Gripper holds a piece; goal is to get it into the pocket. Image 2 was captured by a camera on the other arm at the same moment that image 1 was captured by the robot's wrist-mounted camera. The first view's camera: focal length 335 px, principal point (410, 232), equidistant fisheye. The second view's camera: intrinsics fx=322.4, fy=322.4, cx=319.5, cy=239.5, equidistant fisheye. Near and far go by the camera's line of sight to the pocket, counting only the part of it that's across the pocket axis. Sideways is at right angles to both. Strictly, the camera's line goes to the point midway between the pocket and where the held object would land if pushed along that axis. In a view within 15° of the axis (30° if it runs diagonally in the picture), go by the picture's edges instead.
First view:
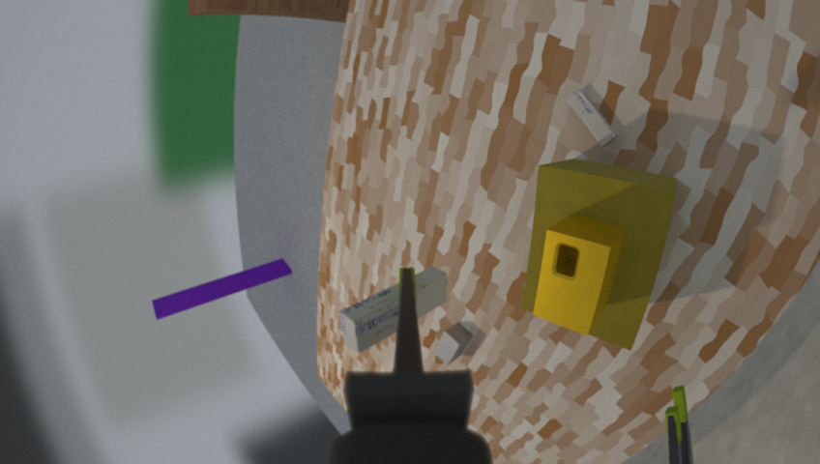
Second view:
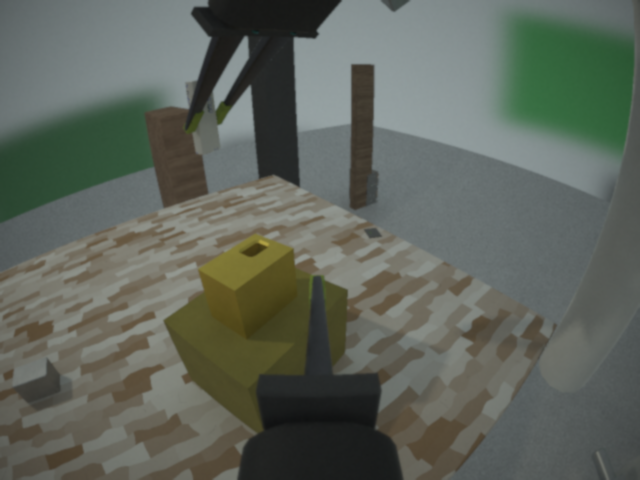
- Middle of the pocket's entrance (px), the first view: (565, 261)
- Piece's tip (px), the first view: (438, 284)
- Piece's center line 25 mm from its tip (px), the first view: (406, 302)
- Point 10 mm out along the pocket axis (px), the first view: (560, 266)
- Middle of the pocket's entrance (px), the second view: (254, 248)
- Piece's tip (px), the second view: (208, 151)
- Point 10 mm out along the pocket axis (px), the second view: (252, 238)
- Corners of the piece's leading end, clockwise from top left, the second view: (195, 153), (212, 147), (221, 148), (203, 155)
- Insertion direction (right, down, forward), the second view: [0.02, 0.86, 0.52]
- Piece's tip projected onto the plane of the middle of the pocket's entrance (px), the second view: (222, 234)
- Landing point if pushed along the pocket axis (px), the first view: (511, 244)

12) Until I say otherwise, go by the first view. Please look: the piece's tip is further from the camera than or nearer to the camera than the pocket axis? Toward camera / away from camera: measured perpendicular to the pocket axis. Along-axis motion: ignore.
Further

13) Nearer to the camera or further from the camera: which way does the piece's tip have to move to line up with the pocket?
Nearer

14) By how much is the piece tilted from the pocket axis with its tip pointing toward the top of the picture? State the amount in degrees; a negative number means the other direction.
+1.1

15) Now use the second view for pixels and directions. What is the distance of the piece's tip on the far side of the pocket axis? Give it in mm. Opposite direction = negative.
+35

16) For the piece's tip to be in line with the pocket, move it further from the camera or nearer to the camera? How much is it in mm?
35 mm nearer
